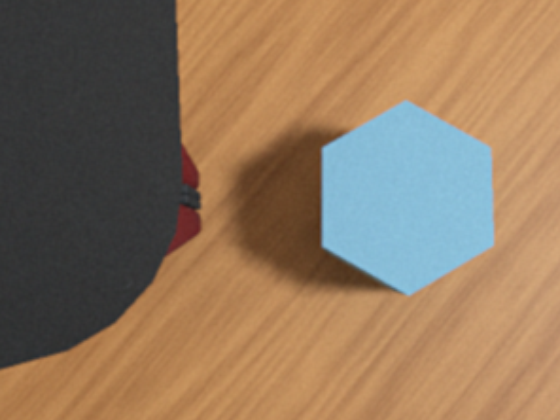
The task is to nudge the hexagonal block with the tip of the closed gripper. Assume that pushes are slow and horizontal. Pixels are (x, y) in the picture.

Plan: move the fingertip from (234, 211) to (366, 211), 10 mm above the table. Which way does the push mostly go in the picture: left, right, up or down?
right

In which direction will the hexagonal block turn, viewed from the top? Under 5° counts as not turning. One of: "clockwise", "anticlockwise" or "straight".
straight
